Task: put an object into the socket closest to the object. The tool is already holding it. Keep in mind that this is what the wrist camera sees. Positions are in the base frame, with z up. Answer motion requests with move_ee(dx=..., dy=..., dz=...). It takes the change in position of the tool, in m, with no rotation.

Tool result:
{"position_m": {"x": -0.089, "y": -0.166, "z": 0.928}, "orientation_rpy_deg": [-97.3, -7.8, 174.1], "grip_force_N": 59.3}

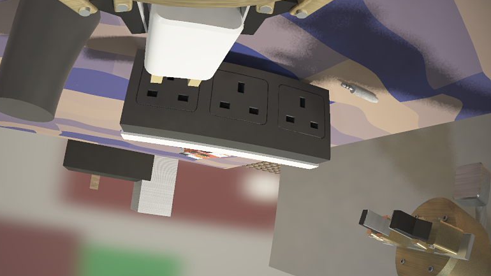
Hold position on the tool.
move_ee(dx=0.000, dy=0.000, dz=0.000)
